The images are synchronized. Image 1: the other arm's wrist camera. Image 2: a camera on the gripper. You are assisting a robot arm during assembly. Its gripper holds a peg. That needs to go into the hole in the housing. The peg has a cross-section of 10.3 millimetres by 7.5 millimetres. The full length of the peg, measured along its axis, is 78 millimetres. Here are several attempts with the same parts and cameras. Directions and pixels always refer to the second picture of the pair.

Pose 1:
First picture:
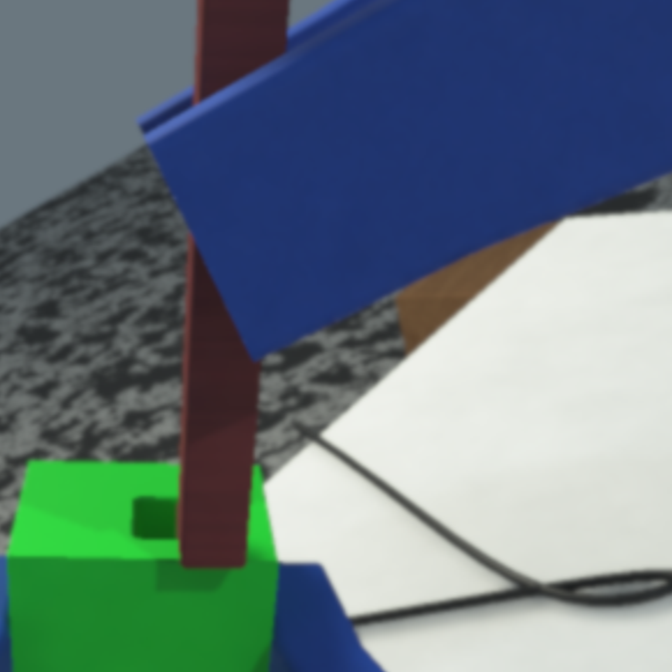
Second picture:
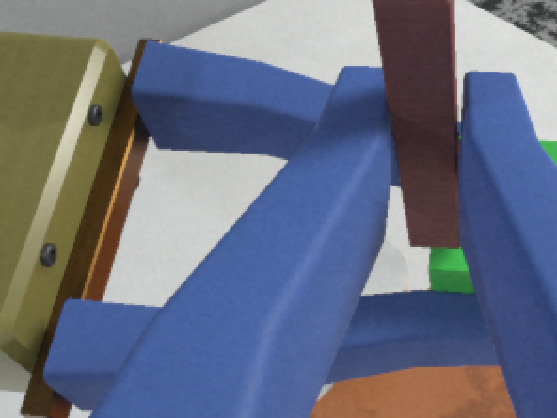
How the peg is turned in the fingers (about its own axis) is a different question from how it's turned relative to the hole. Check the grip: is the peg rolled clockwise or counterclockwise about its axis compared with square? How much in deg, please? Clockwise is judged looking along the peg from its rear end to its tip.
Clockwise, 2°
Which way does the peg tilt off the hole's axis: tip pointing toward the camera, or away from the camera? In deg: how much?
0°
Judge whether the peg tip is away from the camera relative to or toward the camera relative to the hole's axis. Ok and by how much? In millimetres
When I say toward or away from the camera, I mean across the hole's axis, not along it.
Toward, 3.8 mm

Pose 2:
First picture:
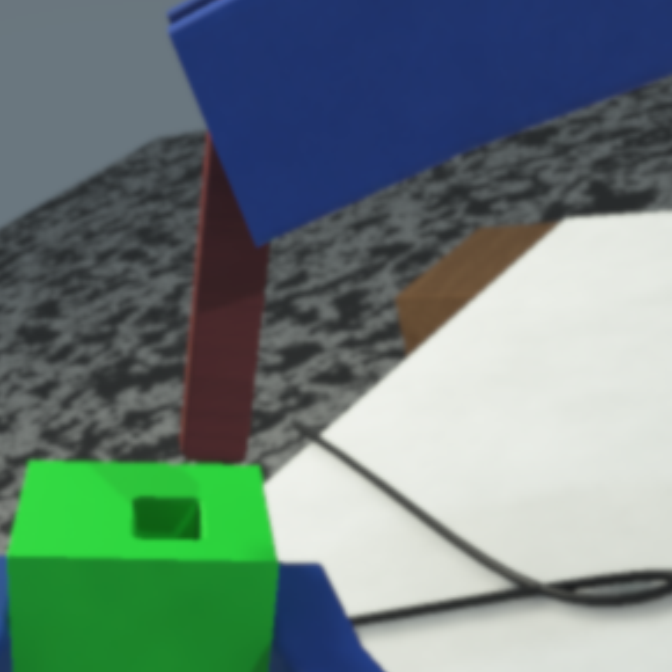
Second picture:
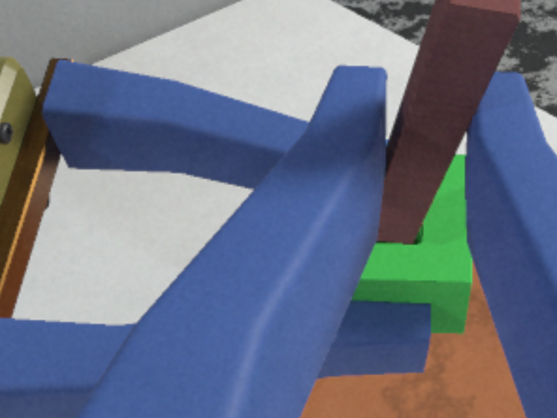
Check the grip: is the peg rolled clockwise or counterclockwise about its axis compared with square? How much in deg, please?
0°
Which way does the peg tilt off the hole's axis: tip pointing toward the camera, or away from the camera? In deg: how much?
Away, 4°
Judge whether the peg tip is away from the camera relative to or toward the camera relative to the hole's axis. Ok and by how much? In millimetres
Toward, 4.8 mm
